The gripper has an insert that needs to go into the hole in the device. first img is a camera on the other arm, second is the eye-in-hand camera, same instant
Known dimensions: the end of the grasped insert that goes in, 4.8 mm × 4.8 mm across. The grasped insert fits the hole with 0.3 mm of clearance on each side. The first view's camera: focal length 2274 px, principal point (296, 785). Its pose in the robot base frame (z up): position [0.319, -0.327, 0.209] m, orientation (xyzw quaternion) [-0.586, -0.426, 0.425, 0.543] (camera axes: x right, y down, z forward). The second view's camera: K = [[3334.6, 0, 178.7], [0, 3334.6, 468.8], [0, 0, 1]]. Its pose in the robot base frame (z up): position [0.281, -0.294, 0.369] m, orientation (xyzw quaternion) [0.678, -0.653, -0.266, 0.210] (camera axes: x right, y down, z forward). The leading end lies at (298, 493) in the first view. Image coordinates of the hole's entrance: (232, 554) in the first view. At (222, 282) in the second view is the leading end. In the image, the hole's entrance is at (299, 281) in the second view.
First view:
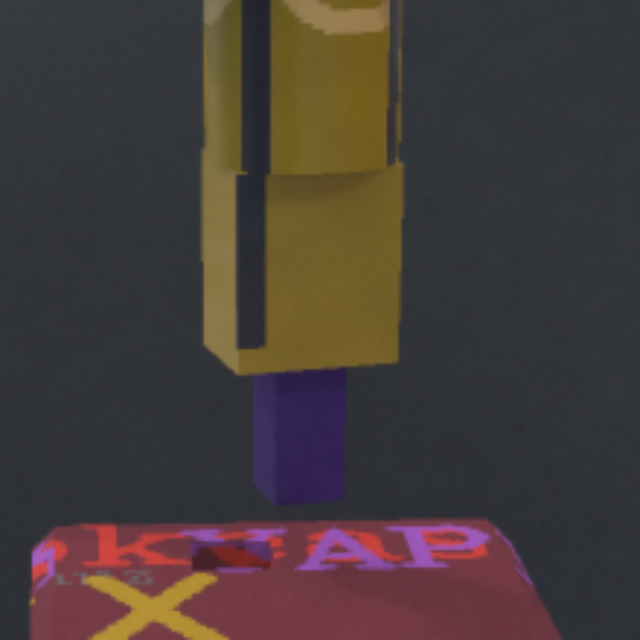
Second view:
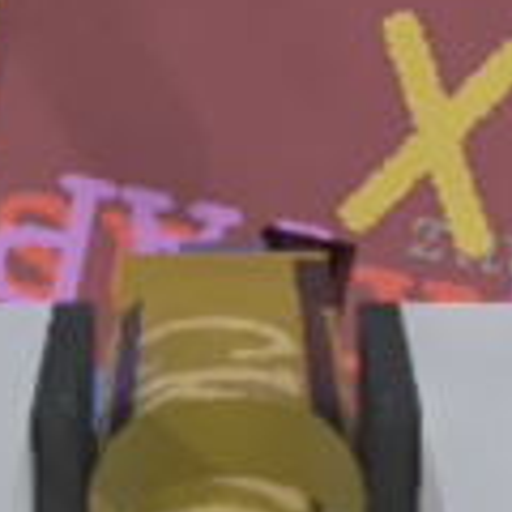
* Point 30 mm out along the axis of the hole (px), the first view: (232, 95)
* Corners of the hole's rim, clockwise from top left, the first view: (189, 541), (268, 540), (275, 567), (193, 569)
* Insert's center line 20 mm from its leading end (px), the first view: (301, 189)
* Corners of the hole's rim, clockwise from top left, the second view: (263, 224), (357, 245), (335, 337), (241, 316)
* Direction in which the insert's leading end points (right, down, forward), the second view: [0.01, -0.29, 0.96]
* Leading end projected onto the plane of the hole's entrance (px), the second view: (222, 264)
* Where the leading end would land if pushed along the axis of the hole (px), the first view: (297, 553)
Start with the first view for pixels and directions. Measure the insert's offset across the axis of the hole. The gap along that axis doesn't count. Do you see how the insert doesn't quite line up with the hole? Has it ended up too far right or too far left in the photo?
It's ended up too far right.
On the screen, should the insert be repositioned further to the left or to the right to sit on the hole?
It should be repositioned further to the left.
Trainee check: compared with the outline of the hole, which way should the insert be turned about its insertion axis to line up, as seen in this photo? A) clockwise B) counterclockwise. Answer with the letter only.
A
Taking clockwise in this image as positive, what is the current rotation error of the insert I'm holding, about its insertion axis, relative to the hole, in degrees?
-12.7°
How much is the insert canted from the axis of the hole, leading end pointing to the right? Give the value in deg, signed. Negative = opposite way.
0.3
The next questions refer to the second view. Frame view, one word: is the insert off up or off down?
up
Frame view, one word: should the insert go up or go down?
down
